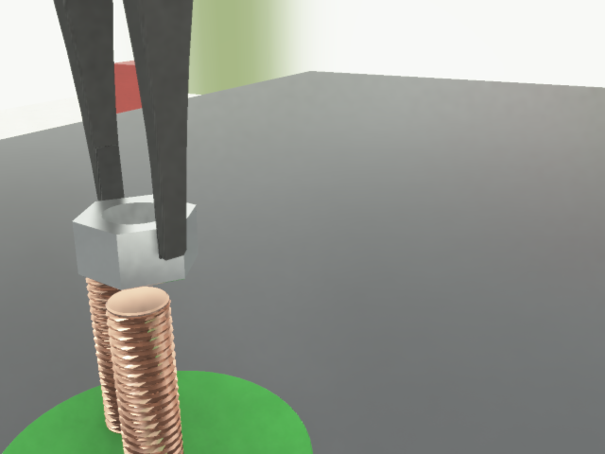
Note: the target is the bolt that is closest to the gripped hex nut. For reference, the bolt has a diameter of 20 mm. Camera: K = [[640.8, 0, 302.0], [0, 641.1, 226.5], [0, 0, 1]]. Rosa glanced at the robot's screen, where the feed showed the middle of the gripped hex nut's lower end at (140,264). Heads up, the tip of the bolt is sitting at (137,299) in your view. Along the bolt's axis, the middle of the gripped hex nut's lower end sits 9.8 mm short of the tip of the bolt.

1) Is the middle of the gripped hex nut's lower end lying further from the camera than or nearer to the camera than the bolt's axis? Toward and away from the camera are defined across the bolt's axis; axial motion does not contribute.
further
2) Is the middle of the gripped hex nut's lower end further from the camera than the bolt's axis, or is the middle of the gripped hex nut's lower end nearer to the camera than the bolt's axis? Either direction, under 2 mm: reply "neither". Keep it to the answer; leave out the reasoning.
further
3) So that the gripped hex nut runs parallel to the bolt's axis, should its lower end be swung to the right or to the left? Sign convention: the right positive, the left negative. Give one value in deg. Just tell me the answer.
1
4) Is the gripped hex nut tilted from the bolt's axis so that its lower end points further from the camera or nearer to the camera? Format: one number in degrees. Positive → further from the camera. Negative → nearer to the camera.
1
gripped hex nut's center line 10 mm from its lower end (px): (138,234)
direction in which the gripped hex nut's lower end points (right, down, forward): [-0.02, 0.94, 0.35]
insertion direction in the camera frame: [0.01, 0.94, 0.35]
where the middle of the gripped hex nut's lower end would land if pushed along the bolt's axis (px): (143,293)
